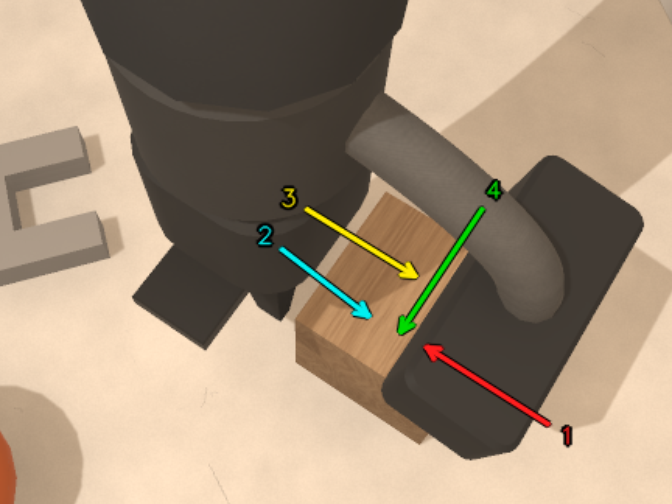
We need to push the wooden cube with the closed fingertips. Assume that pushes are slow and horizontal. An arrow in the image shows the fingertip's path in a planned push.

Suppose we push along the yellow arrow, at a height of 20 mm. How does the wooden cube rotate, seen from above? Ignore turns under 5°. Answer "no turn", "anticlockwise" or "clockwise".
clockwise
